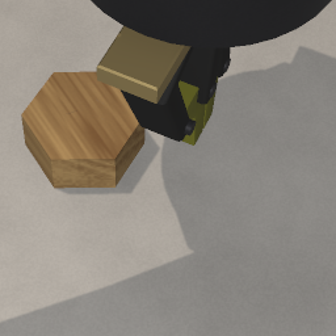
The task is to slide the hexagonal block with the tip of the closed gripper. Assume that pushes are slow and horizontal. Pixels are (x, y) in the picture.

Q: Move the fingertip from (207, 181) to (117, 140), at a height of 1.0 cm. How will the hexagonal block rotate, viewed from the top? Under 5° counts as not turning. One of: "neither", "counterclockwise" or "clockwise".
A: neither

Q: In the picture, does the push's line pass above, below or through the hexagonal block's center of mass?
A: Through it

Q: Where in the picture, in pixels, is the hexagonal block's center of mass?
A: (84, 129)

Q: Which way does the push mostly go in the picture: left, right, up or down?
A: left
